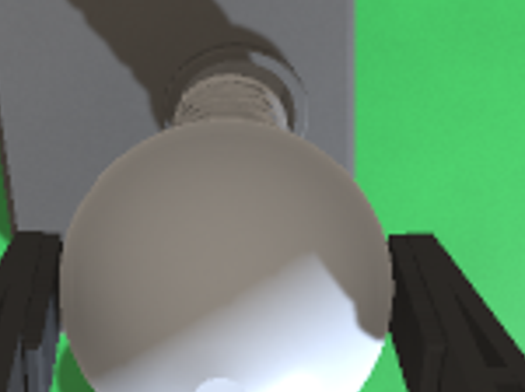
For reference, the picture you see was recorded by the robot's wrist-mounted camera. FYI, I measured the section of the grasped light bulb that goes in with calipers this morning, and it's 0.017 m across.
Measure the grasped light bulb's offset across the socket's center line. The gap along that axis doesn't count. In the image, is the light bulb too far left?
Yes

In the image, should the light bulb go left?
No

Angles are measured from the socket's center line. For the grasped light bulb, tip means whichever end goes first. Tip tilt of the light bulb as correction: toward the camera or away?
As correction, the tip should be tilted 5° away from the camera.

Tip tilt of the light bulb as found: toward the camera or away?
As found, the tip is tilted 5° toward the camera.

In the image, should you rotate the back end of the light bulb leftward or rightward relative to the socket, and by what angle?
Rightward, 4°
